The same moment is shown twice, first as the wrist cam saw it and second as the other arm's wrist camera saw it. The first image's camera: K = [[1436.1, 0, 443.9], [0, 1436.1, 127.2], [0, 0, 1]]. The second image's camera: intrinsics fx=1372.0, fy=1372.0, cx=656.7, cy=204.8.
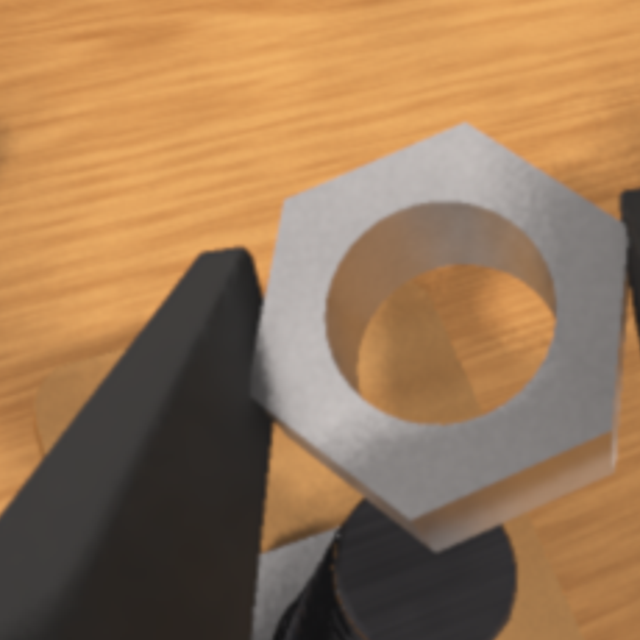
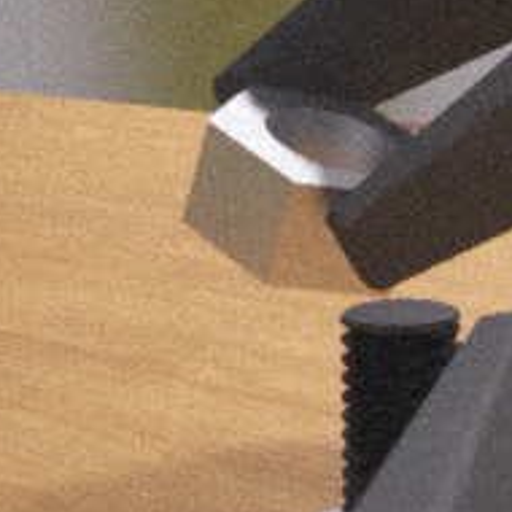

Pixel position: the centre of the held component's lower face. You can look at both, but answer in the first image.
[460, 363]
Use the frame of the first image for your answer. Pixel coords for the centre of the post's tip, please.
[428, 566]
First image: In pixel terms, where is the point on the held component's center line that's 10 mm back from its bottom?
[448, 332]
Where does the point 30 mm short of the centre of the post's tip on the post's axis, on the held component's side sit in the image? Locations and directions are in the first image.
[513, 460]
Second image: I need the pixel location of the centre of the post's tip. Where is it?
[401, 311]
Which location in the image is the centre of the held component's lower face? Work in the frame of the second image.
[304, 237]
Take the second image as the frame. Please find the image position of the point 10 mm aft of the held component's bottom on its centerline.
[321, 180]
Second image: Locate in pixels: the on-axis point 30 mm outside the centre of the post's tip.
[400, 127]
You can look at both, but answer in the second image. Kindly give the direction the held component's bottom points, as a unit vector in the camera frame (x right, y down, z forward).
[-0.35, 0.87, 0.35]
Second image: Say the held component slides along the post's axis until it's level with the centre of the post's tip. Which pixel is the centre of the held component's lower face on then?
[305, 323]
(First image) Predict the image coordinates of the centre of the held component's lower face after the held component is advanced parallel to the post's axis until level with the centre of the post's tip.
[428, 415]
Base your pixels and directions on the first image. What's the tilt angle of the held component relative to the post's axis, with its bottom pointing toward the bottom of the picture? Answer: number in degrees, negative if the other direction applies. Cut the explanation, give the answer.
-8
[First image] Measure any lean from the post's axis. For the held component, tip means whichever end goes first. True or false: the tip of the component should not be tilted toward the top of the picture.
True
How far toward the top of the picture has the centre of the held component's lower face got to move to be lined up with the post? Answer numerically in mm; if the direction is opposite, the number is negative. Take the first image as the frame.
-16.2
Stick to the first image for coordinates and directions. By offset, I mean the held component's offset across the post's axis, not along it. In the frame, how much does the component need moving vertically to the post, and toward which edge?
16.2 mm, toward the bottom edge
